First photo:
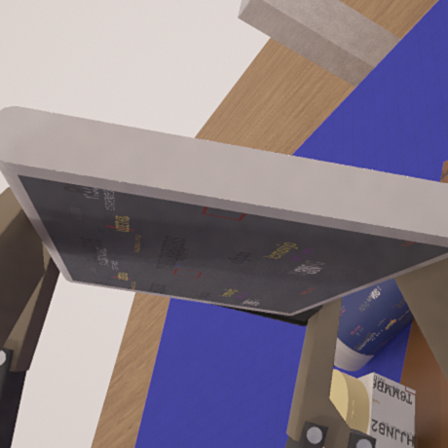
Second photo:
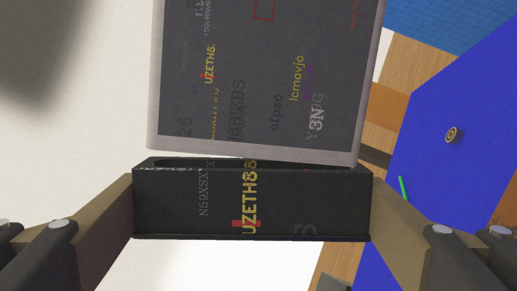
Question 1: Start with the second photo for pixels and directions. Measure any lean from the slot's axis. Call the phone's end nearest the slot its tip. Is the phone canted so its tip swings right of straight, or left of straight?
Left
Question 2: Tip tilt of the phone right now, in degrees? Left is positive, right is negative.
+6°
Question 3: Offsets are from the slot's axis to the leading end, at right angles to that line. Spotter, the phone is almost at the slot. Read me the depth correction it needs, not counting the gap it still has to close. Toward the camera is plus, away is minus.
-15.1 mm
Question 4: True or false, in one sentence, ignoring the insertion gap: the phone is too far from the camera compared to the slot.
False, it is not too far from the camera.
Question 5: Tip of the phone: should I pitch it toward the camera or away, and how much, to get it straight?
Toward, 2°
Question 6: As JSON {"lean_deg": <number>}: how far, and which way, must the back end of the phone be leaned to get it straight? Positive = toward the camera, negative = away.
{"lean_deg": -2}
